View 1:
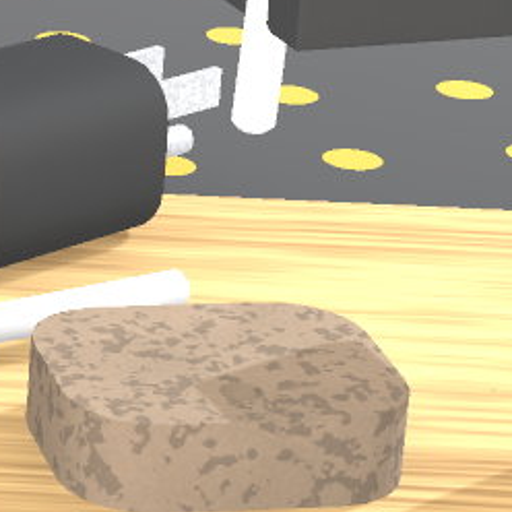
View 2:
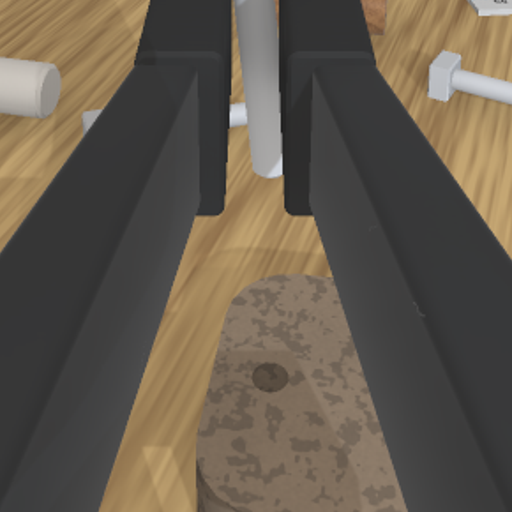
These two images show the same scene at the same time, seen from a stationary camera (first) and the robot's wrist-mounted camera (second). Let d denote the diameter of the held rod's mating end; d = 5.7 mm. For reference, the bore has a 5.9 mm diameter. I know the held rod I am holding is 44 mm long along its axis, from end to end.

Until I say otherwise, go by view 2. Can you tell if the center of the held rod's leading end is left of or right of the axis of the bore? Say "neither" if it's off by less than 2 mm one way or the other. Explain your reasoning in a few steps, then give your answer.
Tip at [272, 170], bore at [270, 377]
Gap along the axis ≈ 37.7 mm
Pushed straight in, it lands at [269, 368]
Its miss has a component of 0.6 px left
Scale that way ≈ 6.21 px/mm
Offset = 0.6 / 6.21 = 0.1 mm
=> neither
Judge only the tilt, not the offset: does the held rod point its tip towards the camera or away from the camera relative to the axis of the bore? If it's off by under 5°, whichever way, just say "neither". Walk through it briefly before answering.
If it were straight, the held rod would be seen about 55° from end-on
It's seen about 55° from end-on
Its back end leans 55 - 55 = 0°
=> neither
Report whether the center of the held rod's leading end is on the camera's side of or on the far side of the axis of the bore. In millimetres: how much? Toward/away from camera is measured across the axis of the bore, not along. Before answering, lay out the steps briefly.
View 2: tip at [272, 170], bore at [270, 377]
View 1: tip at [252, 127], bore at [241, 391]
Let g be the gap along the axis, d the offset away from view 2's camera, and s the offset to the right in view 2
s ≈ -0.1 mm
In view 2 it looks 27.4 mm out along the axis: 0.69 g + 0.72 d = 27.4
In view 1 it looks 34.2 mm out along the axis: 0.92 g - 0.18 d + 0.36 s = 34.2
Solving: g = 37.6 mm, d = 2.0 mm
=> Far side, 2.0 mm
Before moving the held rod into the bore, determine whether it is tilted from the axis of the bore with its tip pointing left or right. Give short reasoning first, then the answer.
Tip at [272, 170]
20 mm back along its center line: [259, 50]
If it were straight, that would be at [273, 50]
The difference has a component of 14.2 px left
At about 7.08 px/mm, that's 14.2 / 7.08 = 2.0 mm
Its back end leans asin(2.0 / 20) = 6° that way, so its tip points right
=> Right
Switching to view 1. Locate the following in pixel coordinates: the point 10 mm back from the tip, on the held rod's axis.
[262, 57]
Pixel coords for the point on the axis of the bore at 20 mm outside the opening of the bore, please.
[254, 252]
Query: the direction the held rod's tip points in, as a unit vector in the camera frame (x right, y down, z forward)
[-0.06, 0.91, 0.41]
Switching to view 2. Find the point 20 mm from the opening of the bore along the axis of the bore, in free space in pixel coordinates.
[271, 275]
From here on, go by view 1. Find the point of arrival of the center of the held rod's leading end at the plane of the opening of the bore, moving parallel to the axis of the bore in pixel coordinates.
[229, 393]
